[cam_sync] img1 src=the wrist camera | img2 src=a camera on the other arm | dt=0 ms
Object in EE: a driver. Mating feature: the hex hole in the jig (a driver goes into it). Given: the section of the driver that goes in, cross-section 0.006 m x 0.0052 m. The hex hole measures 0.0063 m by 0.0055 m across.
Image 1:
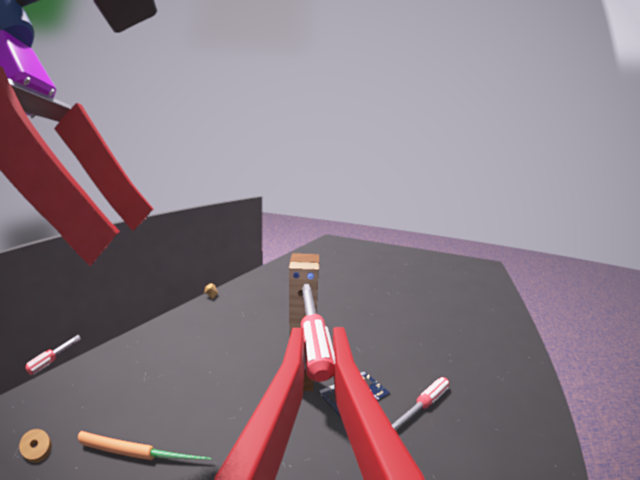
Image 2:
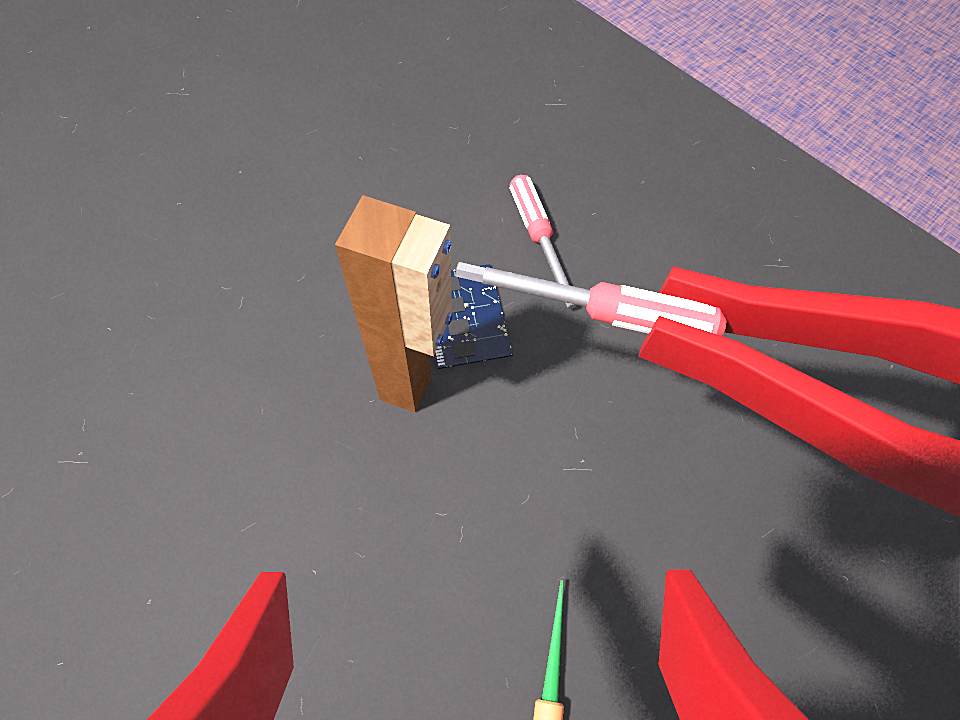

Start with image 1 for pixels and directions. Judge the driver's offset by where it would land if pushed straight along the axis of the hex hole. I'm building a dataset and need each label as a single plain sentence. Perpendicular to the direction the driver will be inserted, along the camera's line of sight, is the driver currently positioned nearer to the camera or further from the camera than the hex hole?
It is positioned nearer to the camera.
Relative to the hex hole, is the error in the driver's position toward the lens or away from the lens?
Toward the lens
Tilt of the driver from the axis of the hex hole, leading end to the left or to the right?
Left
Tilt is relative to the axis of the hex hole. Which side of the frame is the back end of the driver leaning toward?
Right
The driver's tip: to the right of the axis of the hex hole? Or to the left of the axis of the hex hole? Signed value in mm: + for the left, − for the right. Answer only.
-4
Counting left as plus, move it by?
4 mm
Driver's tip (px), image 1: [306, 287]
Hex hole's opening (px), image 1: [301, 293]
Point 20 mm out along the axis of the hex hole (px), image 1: [299, 305]
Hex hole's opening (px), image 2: [438, 285]
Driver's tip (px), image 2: [457, 269]
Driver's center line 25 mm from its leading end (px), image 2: [525, 284]
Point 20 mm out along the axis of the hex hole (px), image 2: [490, 301]
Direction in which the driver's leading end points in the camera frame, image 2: [-0.97, -0.23, 0.08]
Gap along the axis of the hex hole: 6 mm
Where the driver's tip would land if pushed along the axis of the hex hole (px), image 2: [442, 264]
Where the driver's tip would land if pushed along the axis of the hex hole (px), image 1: [306, 284]
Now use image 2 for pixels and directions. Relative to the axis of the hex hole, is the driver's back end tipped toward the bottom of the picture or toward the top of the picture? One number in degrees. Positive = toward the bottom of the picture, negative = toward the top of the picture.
-5
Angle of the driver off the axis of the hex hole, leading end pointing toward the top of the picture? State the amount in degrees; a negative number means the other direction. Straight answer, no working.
-5
